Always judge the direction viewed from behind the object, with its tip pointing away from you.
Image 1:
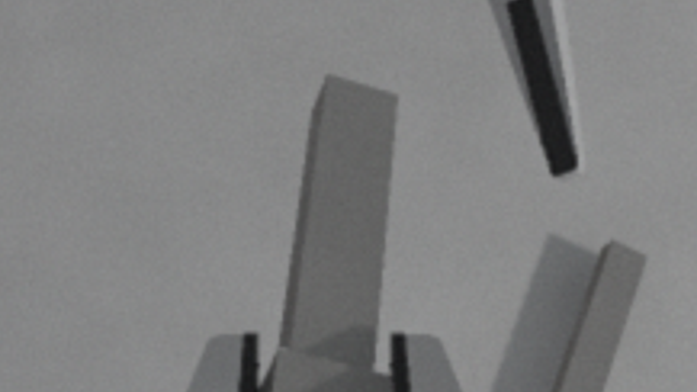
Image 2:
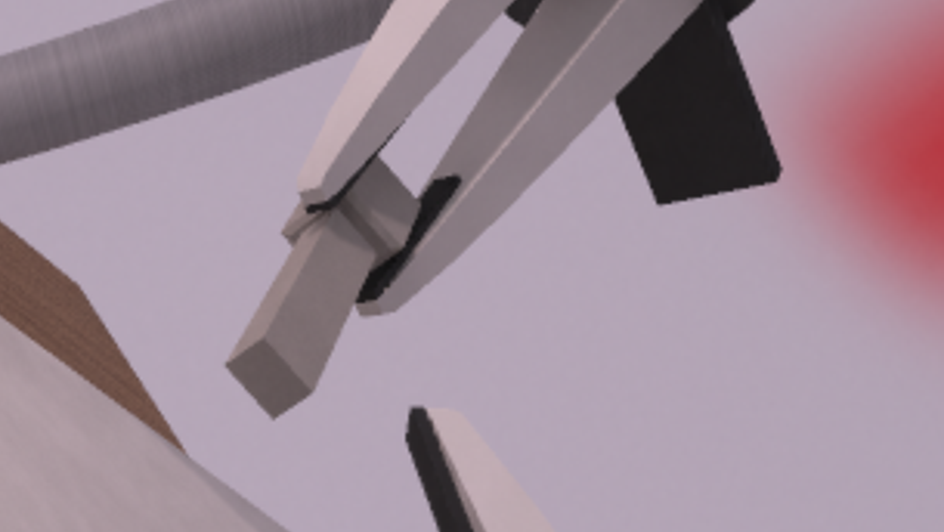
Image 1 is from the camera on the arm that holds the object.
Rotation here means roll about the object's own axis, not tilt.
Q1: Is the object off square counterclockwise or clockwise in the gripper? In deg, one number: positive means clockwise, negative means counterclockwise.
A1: 17
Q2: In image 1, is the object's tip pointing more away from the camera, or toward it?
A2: away
